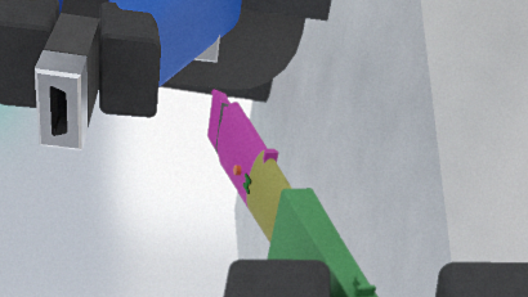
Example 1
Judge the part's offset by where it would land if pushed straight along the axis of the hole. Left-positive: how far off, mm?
-19.9 mm
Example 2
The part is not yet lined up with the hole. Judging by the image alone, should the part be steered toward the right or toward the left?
Toward the left
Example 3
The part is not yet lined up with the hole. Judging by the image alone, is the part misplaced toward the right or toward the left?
Toward the right
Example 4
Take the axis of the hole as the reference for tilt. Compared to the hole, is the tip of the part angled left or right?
Left.
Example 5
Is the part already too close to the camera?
Yes
